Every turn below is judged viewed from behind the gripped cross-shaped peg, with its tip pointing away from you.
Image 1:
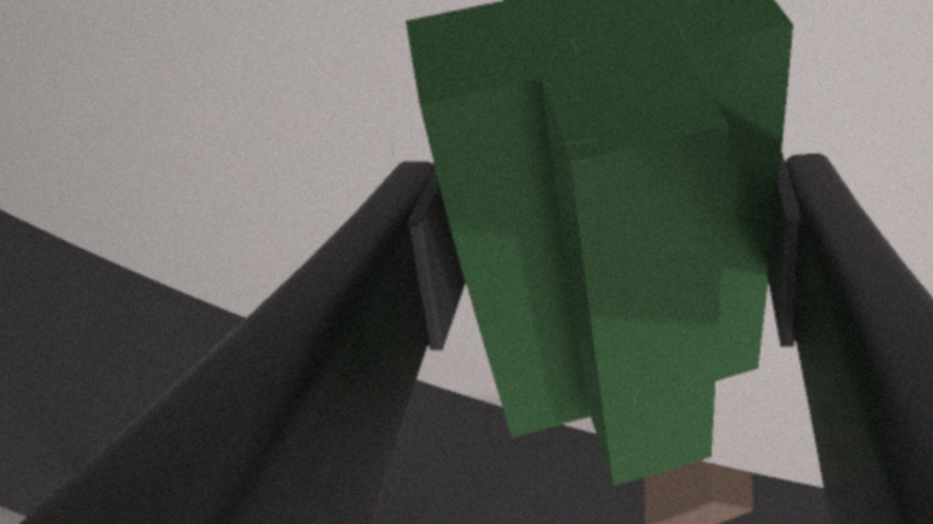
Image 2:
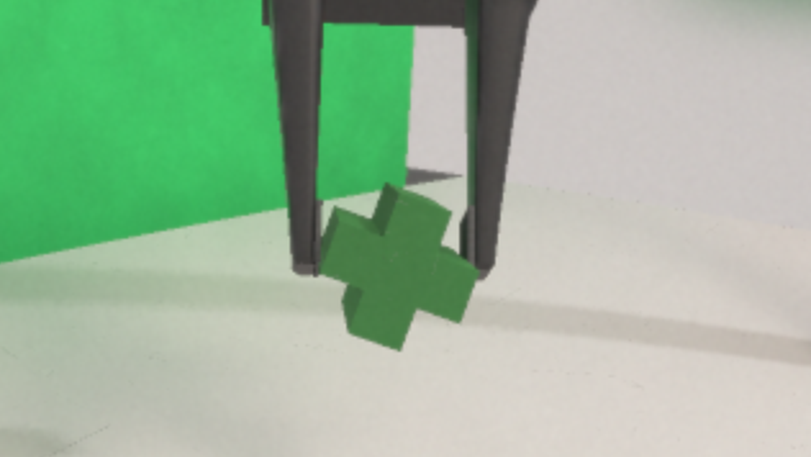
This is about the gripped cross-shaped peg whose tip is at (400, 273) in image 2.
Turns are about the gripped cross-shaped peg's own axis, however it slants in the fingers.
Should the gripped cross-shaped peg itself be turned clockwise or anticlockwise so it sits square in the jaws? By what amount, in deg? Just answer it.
Clockwise, 18°
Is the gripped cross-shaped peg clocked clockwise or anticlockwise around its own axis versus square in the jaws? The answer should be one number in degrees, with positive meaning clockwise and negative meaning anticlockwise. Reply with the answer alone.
-18
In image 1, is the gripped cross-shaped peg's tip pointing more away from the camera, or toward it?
Away
